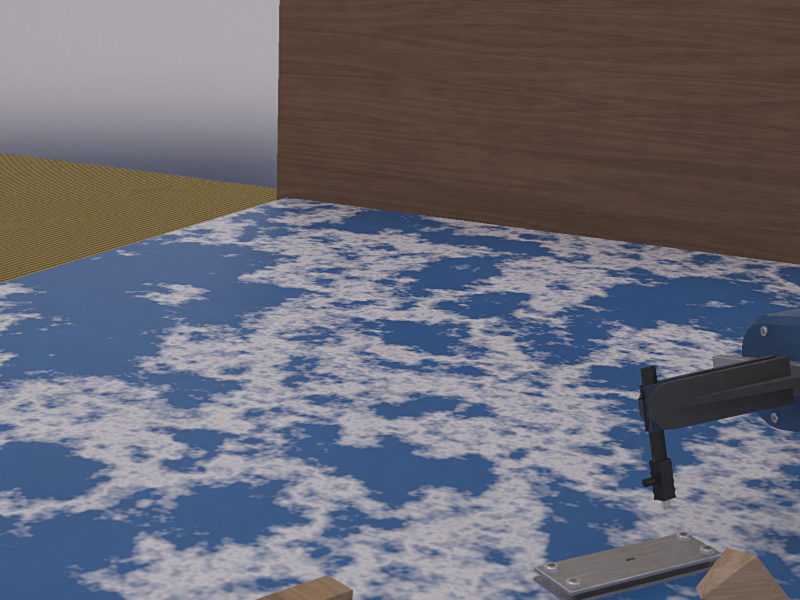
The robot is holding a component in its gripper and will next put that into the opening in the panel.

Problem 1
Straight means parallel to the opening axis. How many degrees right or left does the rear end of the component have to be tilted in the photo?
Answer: 12° right.
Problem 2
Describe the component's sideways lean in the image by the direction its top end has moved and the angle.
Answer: Left, 12°
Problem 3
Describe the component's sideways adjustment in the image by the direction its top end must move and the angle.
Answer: Right, 12°
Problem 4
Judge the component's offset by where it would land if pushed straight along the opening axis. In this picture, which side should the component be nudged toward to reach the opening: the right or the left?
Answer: It should be nudged toward the left.
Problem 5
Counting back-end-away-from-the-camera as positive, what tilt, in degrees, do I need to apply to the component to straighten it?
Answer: -8 degrees
